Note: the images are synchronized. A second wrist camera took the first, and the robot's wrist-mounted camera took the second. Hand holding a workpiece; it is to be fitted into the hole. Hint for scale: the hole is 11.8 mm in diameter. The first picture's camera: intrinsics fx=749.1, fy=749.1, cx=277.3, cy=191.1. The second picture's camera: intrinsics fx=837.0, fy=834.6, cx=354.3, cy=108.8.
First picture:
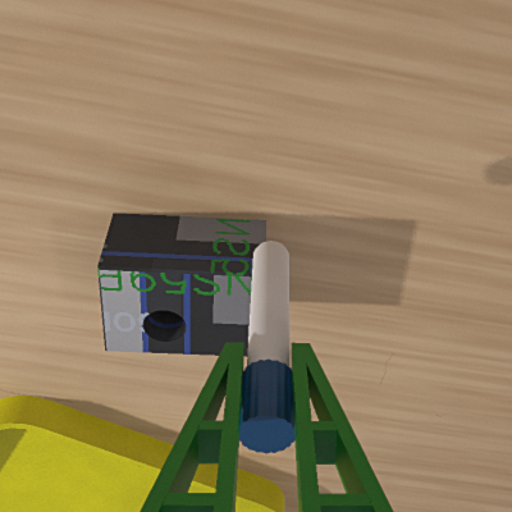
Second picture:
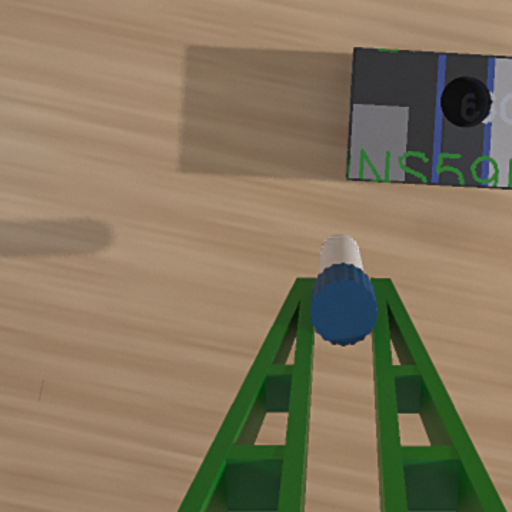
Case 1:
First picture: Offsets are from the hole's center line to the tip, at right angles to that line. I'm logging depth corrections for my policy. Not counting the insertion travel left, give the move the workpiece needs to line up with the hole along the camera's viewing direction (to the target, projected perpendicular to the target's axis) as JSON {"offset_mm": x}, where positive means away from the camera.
{"offset_mm": 35.5}
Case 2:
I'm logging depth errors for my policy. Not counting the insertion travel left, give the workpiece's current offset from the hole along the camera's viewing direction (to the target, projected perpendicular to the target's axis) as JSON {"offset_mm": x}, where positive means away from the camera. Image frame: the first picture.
{"offset_mm": -35.5}
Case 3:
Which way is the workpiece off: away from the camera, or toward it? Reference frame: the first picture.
toward
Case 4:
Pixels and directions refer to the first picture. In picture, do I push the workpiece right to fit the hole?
No
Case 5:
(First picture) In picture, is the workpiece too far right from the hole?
Yes
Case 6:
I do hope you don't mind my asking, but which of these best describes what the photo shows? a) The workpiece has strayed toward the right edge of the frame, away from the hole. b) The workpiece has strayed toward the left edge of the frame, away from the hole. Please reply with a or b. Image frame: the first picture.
a
